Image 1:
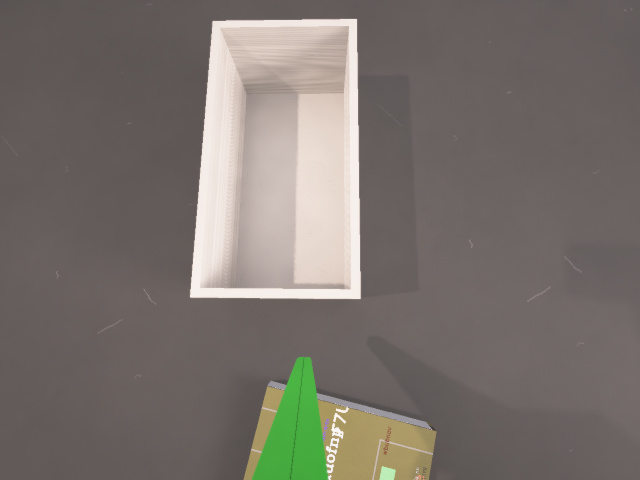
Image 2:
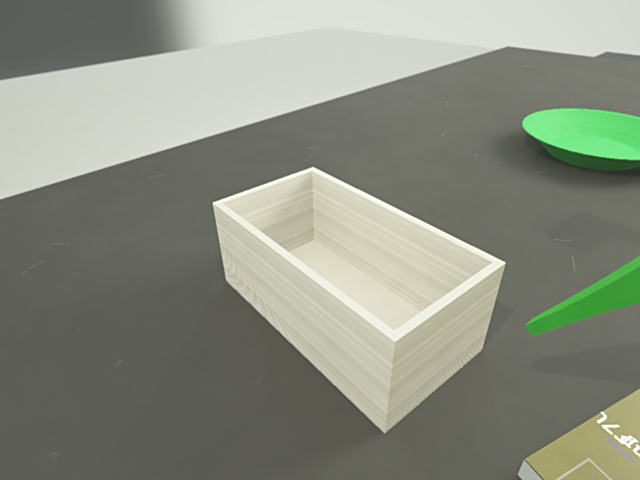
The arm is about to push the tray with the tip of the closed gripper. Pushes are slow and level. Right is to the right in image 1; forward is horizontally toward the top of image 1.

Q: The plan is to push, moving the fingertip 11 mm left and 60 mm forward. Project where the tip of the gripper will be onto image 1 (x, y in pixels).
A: [281, 226]

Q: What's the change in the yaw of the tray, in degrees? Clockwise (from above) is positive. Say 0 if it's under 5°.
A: 0
